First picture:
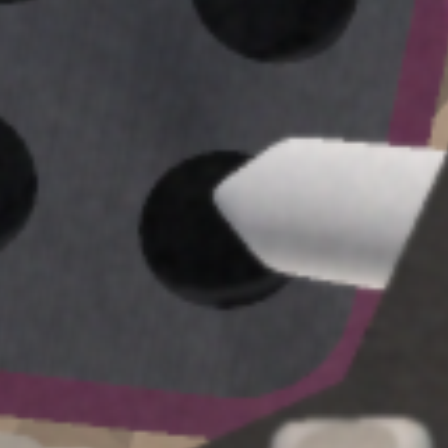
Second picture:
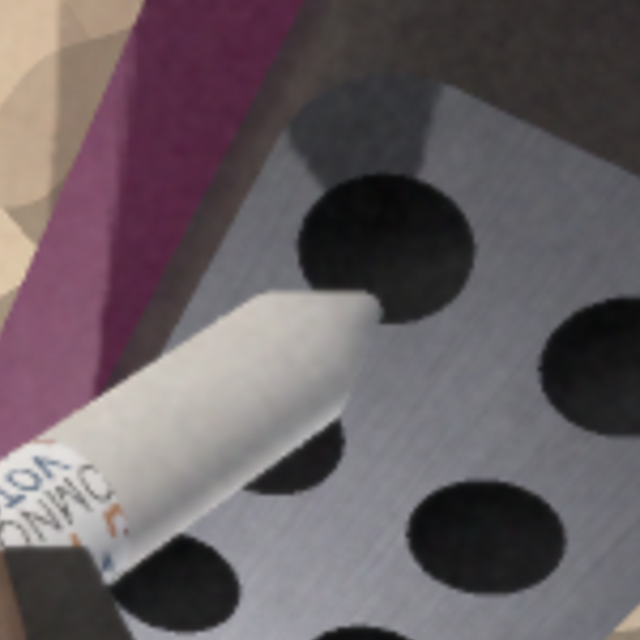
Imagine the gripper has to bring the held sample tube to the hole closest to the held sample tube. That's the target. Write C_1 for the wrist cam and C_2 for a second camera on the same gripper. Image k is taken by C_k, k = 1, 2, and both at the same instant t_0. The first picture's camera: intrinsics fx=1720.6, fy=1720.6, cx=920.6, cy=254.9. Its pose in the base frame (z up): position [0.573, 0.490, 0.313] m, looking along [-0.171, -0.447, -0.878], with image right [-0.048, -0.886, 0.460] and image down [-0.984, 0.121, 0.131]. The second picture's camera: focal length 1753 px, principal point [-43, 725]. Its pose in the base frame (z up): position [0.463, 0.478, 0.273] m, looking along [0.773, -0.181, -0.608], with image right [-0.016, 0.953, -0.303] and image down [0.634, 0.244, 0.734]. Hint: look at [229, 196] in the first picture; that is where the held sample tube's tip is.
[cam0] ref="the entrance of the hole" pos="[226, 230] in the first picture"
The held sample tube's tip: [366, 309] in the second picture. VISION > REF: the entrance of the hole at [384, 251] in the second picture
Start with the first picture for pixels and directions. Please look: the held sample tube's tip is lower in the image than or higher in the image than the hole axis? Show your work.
Tip at [229, 196], hole at [226, 230]
Gap along the axis ≈ 3.5 mm
Pushed straight in, it lands at [225, 192]
Its miss has a component of 37.6 px toward the top of the picture
Scale that way ≈ 10.8 px/mm
Offset = 37.6 / 10.8 = 3.5 mm
Answer: Higher
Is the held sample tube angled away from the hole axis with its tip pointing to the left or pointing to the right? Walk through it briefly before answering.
Tip at [229, 196]
20 mm back along its center line: [369, 215]
If it were straight, that would be at [256, 221]
The difference has a component of 117.0 px to the right
At about 12.85 px/mm, that's 117.0 / 12.85 = 9.1 mm
Its rear end leans asin(9.1 / 20) = 27° that way, so its tip points to the left
Answer: Left
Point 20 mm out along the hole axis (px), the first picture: [252, 259]
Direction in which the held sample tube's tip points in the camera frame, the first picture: [-0.81, -0.10, 0.57]
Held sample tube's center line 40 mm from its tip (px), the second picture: [45, 529]
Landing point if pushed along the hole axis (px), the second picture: [373, 285]
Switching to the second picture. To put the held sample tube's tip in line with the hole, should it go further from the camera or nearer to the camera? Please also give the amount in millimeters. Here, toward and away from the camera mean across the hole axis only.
Nearer, 3.5 mm
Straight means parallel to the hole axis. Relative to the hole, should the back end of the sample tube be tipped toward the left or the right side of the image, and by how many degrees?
Toward the right side, 27 degrees
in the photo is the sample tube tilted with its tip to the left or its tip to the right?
right
